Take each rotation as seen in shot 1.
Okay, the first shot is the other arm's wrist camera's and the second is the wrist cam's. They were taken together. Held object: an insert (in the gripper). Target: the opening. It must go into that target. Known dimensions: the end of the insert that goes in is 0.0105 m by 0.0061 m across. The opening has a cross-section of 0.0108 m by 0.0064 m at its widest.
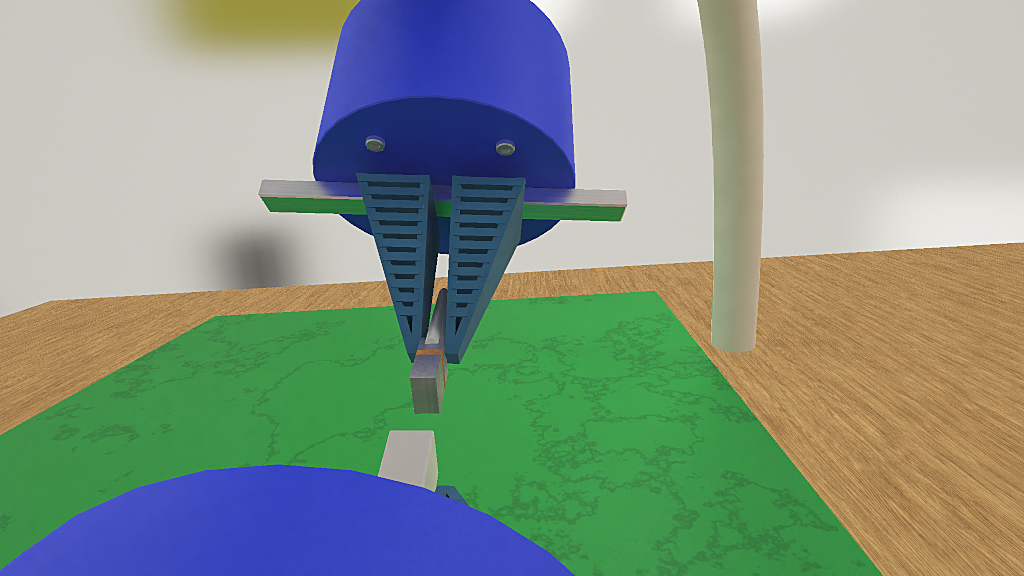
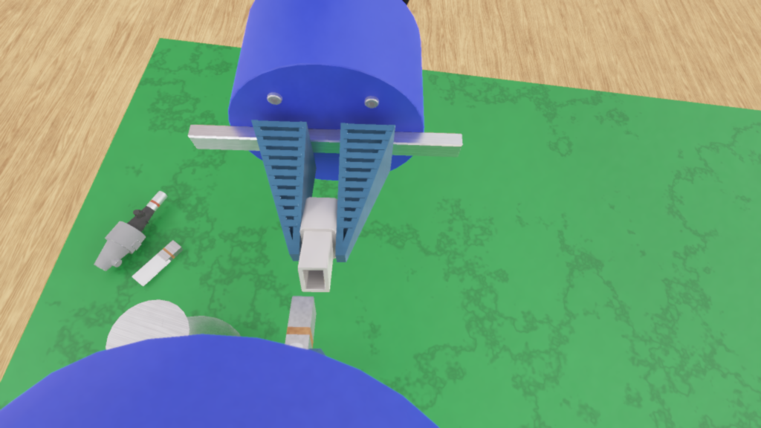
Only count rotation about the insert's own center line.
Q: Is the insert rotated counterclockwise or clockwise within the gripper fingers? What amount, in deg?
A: counterclockwise, 3°
